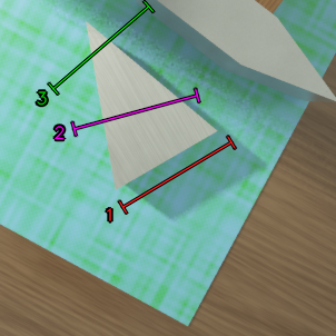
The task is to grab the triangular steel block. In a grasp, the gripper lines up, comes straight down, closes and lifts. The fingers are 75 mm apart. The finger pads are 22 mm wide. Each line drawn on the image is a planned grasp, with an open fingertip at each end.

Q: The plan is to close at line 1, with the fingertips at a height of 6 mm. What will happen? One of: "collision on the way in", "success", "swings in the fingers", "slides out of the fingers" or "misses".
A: misses
